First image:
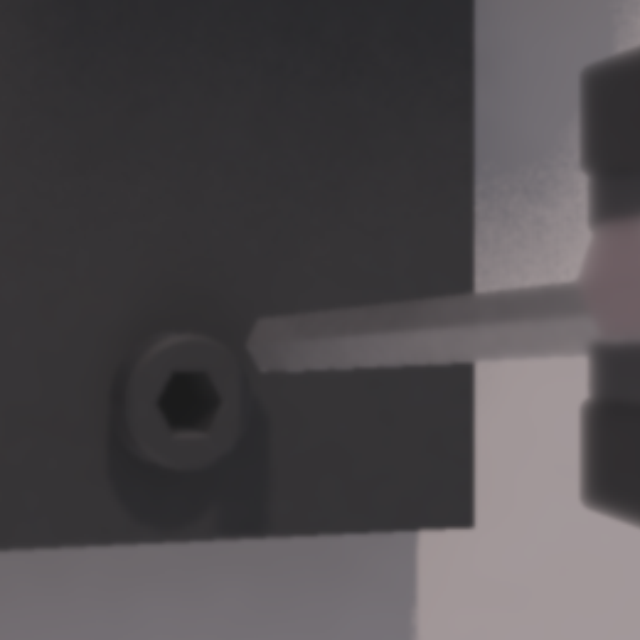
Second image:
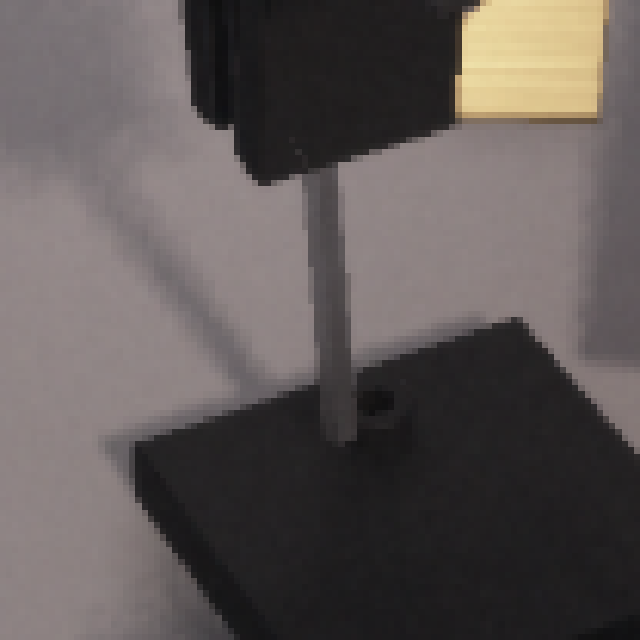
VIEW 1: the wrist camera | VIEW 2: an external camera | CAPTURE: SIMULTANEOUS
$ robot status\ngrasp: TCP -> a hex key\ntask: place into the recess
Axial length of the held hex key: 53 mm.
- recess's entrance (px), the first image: (191, 402)
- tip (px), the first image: (270, 345)
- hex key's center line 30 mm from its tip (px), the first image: (595, 318)
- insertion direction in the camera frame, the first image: [-0.26, 0.00, 0.97]
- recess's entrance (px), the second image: (372, 400)
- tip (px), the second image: (340, 433)
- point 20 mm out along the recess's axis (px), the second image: (365, 245)
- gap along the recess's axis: 0.3 mm
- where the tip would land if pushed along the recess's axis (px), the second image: (340, 435)
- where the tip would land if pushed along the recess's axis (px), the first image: (268, 344)
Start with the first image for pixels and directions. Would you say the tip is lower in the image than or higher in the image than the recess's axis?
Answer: higher
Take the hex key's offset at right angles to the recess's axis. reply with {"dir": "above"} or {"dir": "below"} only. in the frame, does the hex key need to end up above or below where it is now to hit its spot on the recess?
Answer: {"dir": "below"}
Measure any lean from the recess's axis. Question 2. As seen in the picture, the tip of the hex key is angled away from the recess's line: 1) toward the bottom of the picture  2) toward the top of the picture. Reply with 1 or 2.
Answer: 1
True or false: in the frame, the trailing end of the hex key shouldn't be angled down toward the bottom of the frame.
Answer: False
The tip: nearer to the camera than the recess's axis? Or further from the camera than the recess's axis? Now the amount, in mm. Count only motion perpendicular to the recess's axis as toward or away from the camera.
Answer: further, 5.0 mm
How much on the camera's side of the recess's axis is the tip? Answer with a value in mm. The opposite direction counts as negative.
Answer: -5.0
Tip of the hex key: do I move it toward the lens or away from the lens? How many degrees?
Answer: Away from the lens, 3°
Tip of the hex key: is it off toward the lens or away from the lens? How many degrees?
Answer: Toward the lens, 3°
